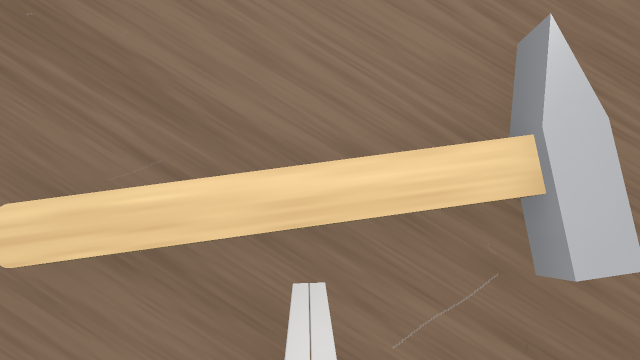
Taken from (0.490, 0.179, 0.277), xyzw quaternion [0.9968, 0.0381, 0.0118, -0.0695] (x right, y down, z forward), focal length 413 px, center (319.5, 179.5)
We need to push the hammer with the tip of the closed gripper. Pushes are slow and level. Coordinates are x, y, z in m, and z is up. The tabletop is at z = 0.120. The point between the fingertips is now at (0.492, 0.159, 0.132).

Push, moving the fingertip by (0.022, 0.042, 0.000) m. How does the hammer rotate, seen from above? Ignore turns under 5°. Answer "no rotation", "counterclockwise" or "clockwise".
clockwise

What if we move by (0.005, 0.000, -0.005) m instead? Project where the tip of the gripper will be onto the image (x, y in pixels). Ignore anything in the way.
(323, 296)
